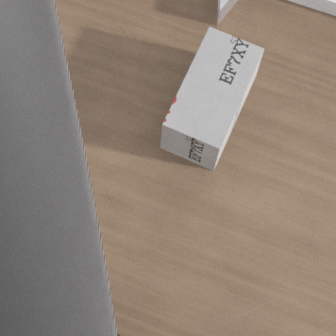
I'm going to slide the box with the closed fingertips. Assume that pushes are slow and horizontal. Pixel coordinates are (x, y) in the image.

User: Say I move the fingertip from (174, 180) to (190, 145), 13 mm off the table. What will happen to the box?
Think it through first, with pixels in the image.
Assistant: In the image, it goes mostly up.
The center of mass is at (211, 98). Projected to the push's height, it's at (210, 102).
The push's line passes through the center of mass.
Pushing up, through the center of mass, slides it with almost no turn.
Answer: It slides along with almost no turn.
